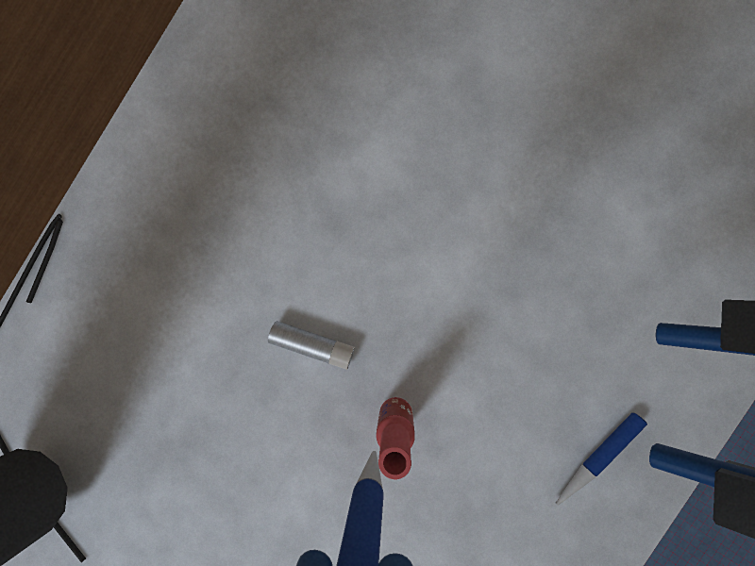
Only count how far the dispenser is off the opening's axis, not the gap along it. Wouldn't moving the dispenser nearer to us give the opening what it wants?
No

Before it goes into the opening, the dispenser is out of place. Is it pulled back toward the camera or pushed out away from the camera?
Pulled back

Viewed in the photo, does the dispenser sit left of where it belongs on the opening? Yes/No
Yes

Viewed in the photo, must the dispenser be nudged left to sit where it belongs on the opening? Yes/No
No

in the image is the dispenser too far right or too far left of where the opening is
too far left
